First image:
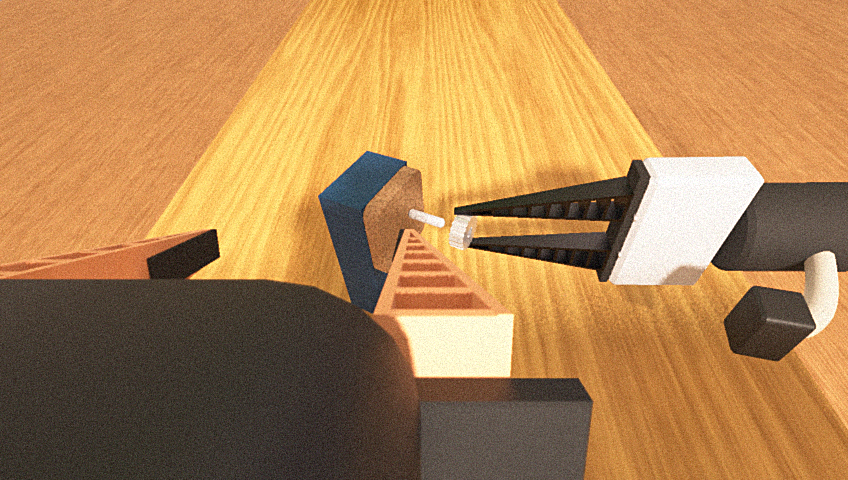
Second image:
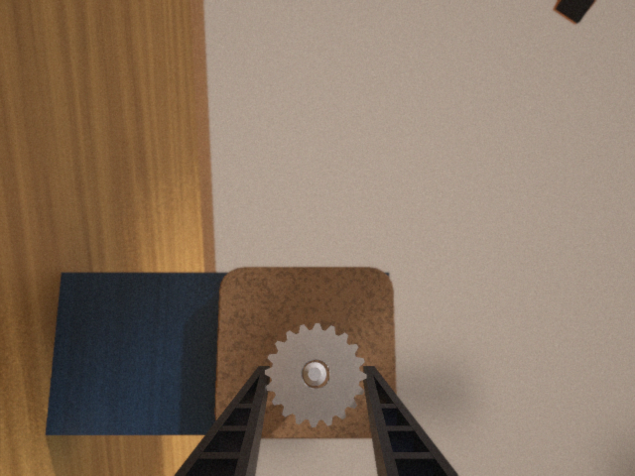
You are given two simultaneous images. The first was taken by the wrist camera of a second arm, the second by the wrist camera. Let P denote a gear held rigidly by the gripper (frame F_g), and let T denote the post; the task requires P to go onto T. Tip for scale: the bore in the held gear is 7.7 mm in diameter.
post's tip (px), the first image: (443, 223)
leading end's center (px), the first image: (456, 227)
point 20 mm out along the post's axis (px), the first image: (469, 232)
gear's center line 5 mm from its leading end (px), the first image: (463, 230)
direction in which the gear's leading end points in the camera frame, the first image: [-0.88, -0.31, 0.36]
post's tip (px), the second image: (314, 374)
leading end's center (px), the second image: (315, 374)
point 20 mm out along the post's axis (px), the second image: (314, 374)
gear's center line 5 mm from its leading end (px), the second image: (315, 374)
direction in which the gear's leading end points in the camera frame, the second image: [0.01, 0.22, 0.98]
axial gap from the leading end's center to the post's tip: 10 mm
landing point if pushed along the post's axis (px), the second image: (316, 374)
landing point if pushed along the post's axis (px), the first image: (443, 223)
